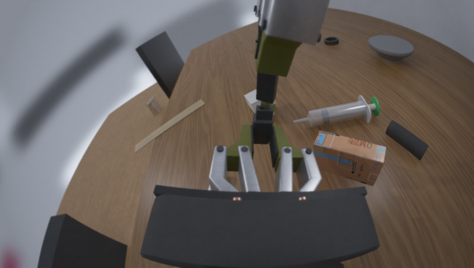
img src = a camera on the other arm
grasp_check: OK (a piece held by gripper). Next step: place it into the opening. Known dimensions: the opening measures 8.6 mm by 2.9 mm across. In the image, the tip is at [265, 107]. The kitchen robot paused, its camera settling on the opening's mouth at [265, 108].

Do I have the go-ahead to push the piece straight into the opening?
Not yet. Tilt the piece's rear end 2.7° to the right, pivoting on its tip. Twist it 23.7° anticlockwise, as seen from its rear end. Then slide it straight in.
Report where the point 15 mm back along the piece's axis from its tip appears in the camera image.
[266, 89]
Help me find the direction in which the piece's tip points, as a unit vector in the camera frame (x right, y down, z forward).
[0.04, 0.68, 0.73]
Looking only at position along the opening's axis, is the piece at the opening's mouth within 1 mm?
yes
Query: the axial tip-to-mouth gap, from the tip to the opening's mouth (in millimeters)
0
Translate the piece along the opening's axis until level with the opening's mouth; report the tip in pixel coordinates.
[264, 108]
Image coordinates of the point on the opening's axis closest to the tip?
[265, 107]
